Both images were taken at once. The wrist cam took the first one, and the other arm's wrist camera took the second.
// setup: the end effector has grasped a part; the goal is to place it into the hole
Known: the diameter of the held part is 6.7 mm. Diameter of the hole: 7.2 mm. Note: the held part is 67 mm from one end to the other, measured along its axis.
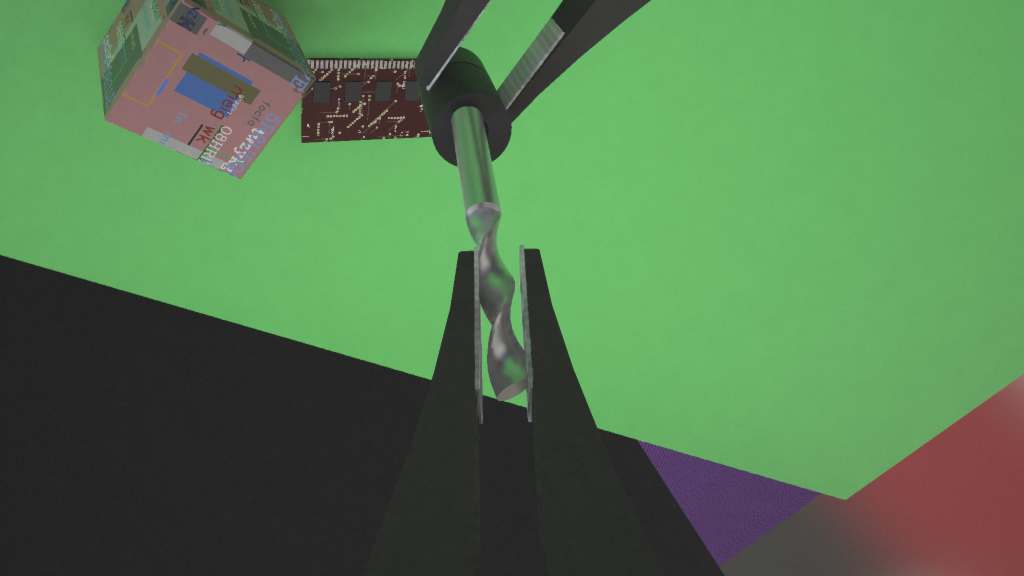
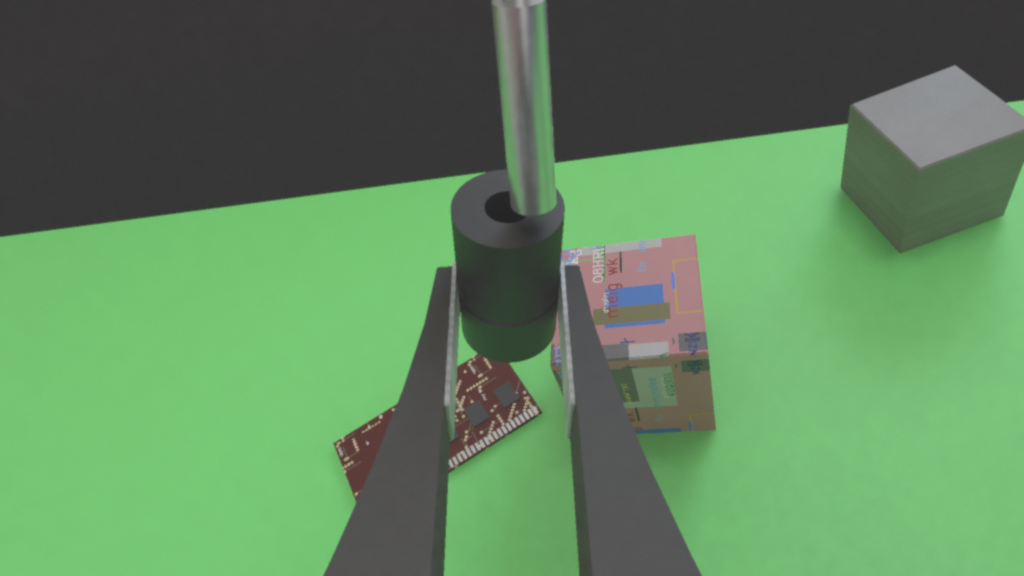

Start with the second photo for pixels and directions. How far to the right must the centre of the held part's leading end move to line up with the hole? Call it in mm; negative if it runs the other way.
-4

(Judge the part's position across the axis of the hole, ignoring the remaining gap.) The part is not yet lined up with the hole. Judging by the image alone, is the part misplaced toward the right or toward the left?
Toward the right

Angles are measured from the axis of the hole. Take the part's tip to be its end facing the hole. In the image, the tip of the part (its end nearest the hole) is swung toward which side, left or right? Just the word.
right

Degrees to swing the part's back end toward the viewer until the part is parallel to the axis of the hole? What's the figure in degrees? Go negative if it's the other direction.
12

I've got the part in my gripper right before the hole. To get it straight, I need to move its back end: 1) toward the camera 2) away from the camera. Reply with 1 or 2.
1

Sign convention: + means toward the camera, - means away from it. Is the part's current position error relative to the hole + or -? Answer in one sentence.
The error is +.

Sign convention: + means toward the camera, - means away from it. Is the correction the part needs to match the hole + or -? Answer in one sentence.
The correction is -.
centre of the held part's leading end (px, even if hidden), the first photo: (466, 117)
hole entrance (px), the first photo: (472, 132)
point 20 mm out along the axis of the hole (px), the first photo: (489, 176)
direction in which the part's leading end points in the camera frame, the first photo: [-0.14, -0.76, 0.63]
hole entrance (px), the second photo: (507, 206)
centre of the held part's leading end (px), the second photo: (533, 207)
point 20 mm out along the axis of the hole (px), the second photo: (506, 94)
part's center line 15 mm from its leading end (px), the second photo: (526, 112)
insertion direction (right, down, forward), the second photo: [0.00, 0.64, 0.77]
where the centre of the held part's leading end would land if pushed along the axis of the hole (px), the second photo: (533, 218)
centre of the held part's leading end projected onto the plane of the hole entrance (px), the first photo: (465, 113)

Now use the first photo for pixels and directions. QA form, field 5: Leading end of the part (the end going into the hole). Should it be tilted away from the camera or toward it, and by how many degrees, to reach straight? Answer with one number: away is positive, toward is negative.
10°
